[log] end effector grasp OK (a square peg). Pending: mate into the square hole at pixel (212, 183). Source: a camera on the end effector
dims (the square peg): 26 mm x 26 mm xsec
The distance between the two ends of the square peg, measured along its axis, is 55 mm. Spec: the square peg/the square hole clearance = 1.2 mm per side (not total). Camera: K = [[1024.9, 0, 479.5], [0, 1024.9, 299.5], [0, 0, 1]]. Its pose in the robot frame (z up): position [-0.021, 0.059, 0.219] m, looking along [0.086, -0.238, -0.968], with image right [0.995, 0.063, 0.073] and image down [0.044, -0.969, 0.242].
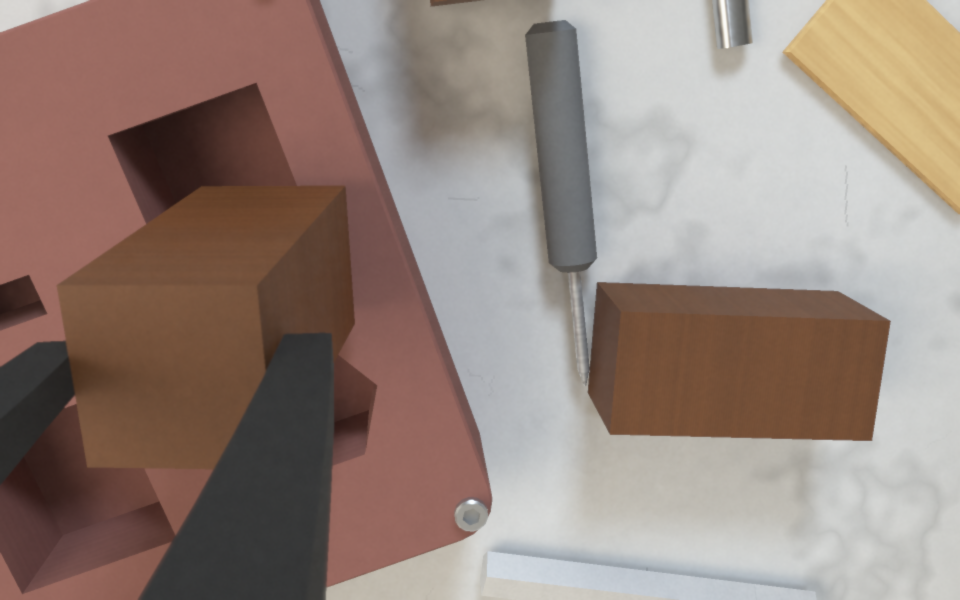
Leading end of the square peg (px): (279, 256)
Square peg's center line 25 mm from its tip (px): (238, 302)
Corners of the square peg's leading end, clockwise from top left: (201, 186), (345, 185), (355, 323), (217, 323)
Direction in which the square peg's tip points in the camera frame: [0.08, -0.33, 0.94]
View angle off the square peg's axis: 22.9°
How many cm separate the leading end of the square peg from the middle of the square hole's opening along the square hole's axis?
Hard to tell from nearly end-on: about 0.2 to 2.3 cm. A look from the side would settle it.
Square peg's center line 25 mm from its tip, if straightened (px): (261, 288)
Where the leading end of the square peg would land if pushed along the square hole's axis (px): (283, 250)
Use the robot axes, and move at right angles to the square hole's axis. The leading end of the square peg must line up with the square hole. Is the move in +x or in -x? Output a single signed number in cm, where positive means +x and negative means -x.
-1.3
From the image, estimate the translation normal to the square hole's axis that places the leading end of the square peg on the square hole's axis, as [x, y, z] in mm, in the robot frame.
[-12.9, 11.7, 0.0]
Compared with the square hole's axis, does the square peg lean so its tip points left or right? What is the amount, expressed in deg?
Right, 8.6°
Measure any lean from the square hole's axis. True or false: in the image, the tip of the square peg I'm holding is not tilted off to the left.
True
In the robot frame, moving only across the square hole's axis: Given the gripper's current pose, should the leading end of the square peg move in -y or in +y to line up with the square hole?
+y
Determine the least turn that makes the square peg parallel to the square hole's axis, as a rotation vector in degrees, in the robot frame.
[-6, 8, 0]
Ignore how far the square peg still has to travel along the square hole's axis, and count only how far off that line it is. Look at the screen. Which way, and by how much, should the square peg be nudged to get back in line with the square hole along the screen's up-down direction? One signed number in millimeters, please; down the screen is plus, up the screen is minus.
-13 mm
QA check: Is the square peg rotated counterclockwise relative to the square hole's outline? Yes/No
No
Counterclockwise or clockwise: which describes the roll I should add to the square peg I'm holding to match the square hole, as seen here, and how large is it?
Counterclockwise, 17.6°.
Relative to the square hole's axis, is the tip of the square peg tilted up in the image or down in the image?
Up
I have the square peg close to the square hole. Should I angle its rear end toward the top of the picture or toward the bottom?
Top
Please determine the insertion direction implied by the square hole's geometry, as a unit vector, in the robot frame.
[0.00, 0.00, -1.00]
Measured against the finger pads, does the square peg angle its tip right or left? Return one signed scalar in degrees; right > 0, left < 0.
6.1
